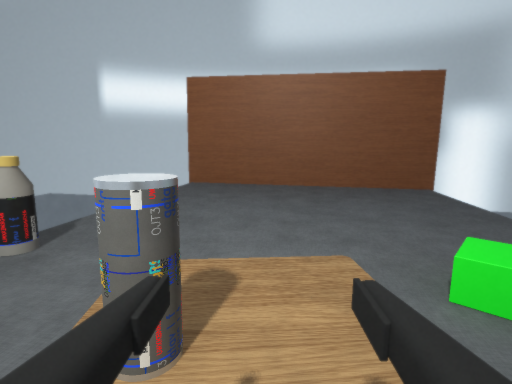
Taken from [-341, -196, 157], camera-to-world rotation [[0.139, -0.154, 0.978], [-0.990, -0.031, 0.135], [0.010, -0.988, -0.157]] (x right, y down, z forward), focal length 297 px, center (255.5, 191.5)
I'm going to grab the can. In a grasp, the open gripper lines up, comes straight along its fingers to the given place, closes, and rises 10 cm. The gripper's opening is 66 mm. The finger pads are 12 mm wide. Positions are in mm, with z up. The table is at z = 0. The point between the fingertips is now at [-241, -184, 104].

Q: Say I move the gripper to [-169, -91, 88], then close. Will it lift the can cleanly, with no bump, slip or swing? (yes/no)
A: no

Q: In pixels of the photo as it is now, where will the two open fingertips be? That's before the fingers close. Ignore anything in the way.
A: [82, 249] and [183, 251]
